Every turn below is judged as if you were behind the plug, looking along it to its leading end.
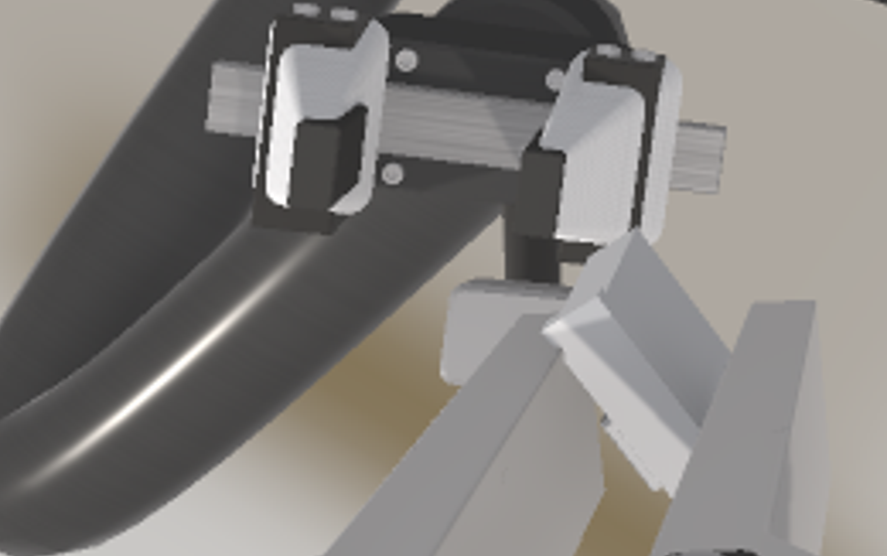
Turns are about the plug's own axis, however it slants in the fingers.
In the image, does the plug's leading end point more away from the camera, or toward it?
away
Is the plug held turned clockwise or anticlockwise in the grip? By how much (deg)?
anticlockwise, 29.3 deg
